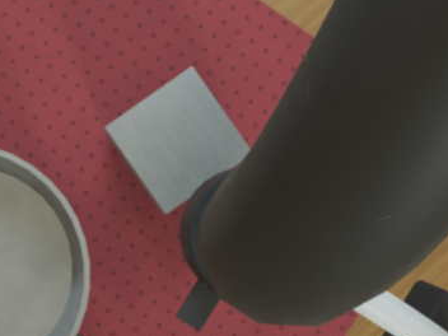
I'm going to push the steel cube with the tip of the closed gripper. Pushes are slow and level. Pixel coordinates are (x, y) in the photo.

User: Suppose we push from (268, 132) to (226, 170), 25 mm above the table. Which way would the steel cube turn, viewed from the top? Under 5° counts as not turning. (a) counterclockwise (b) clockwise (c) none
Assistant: b
